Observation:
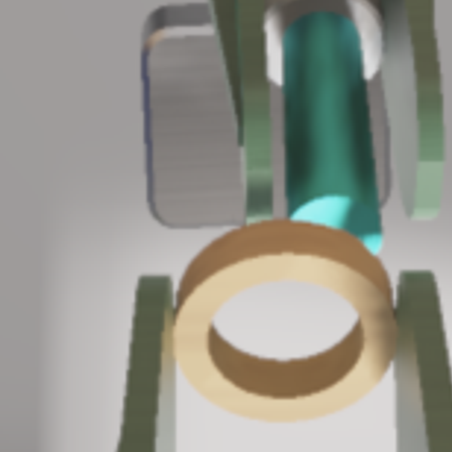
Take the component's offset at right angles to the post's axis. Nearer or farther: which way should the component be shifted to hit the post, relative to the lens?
Nearer
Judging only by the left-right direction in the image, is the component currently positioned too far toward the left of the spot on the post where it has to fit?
Yes
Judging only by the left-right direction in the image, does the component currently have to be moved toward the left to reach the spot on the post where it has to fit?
No
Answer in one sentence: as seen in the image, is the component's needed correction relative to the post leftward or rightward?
Its needed correction is rightward.
